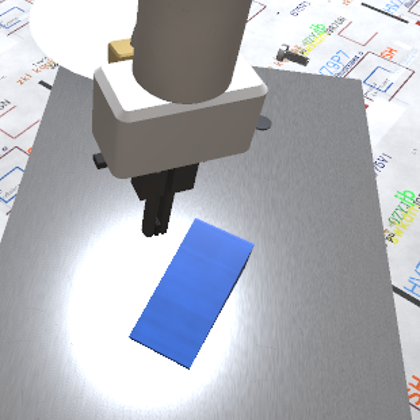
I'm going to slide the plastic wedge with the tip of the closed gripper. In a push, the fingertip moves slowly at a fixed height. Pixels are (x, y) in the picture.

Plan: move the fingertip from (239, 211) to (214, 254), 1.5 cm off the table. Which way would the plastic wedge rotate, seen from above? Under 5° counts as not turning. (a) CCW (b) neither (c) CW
b
